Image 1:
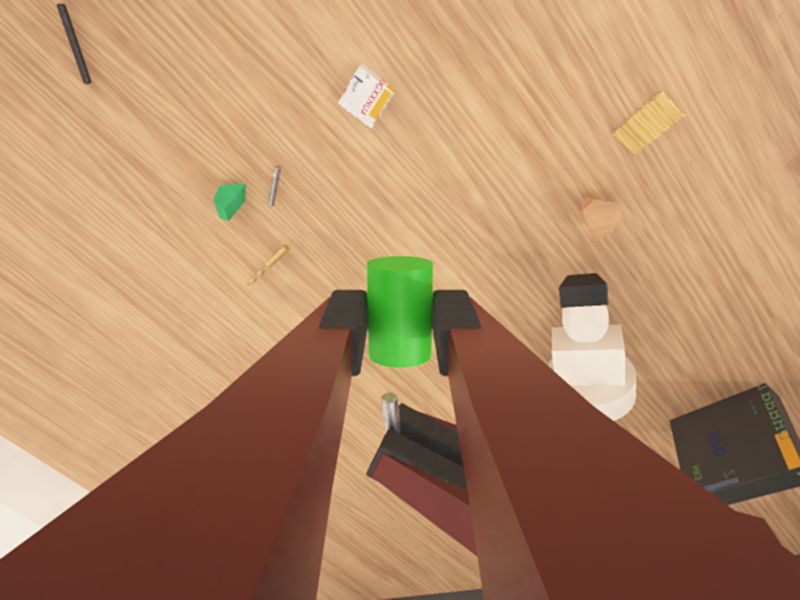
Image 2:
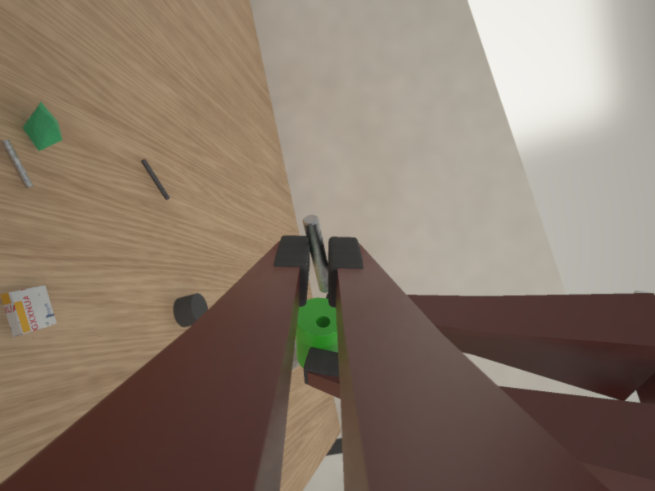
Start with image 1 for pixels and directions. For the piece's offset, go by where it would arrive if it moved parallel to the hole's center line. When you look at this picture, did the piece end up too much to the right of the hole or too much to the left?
left
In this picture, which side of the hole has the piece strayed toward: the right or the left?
It has strayed toward the left.
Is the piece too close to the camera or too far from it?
Too far
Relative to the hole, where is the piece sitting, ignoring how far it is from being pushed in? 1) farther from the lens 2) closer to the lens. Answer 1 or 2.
1
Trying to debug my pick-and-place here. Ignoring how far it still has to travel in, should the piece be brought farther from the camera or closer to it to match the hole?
Closer
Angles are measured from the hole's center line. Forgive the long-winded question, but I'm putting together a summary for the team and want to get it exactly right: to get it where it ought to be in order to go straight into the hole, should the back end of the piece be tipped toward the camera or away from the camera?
Toward
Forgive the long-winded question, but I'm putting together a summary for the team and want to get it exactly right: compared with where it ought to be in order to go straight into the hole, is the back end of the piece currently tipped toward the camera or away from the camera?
Away
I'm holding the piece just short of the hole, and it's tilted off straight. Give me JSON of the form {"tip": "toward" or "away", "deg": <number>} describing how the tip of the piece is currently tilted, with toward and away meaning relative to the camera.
{"tip": "toward", "deg": 9}
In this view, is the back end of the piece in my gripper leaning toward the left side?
No
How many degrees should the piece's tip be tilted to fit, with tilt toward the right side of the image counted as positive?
4°
